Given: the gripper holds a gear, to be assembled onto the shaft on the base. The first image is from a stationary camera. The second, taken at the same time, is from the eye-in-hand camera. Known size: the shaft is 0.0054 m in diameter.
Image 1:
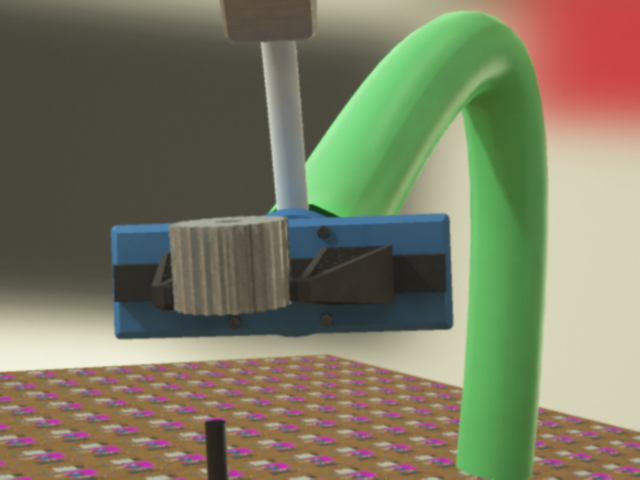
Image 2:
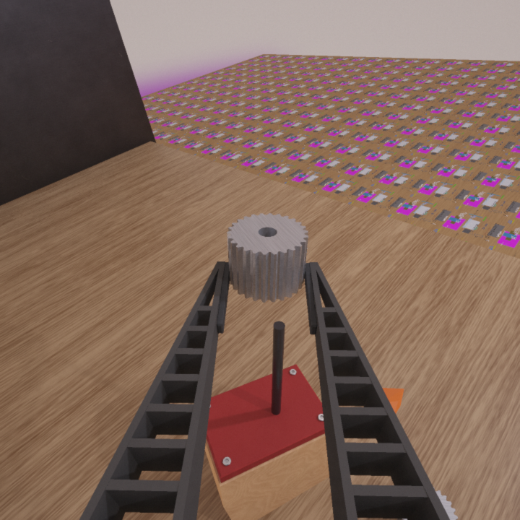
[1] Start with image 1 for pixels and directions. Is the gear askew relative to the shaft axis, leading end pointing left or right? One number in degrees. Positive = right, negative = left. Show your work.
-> Leading end at (233, 304)
20 mm back along its center line: (229, 225)
If it were straight, that would be at (230, 225)
The difference has a component of 1.0 px left
At about 4.01 px/mm, that's 1.0 / 4.01 = 0.2 mm
Its back end leans asin(0.2 / 20) = 1° that way, so its leading end points right
Answer: 1
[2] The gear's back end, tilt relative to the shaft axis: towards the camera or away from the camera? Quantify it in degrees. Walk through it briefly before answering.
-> If it were straight, the gear would be seen about 82° from end-on
It's seen about 81° from end-on
Its back end leans 82 - 81 = 1° towards the camera, so its leading end points away from the camera
Answer: 1° towards
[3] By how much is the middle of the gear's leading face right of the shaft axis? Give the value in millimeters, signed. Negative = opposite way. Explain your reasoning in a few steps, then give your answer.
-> Leading end at (233, 304), shaft at (215, 422)
Gap along the axis ≈ 29.5 mm
Pushed straight on, it lands at (239, 419)
Its miss has a component of 24.4 px right
Scale that way ≈ 3.96 px/mm
Offset = 24.4 / 3.96 = 6.2 mm
Answer: 6.2
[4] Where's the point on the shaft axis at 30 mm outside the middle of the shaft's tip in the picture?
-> (209, 304)
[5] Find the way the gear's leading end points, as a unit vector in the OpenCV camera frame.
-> [0.05, 0.99, 0.10]
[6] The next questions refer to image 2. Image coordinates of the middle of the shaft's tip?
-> (279, 325)
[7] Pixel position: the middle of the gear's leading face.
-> (266, 277)
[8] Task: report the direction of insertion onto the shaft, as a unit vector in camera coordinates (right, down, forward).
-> [0.01, 0.81, 0.59]
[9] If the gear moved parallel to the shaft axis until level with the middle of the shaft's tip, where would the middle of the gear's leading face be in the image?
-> (266, 329)
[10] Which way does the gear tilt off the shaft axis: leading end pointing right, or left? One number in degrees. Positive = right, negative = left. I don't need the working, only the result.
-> -1
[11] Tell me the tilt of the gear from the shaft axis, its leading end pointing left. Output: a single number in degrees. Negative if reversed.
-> 1
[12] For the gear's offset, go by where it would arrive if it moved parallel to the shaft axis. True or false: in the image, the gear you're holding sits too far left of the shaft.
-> True
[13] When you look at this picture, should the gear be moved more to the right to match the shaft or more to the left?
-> right
